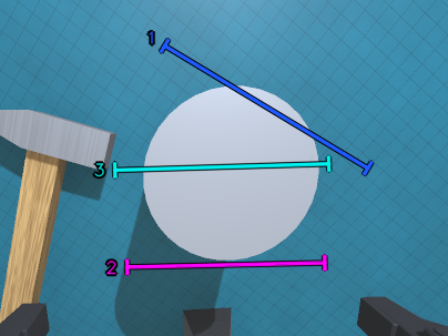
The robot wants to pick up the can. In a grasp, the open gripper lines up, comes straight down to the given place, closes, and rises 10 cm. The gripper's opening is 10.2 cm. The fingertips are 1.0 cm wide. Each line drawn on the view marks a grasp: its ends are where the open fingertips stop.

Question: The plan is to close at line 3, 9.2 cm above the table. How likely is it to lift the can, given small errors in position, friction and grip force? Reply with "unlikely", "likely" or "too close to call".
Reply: likely
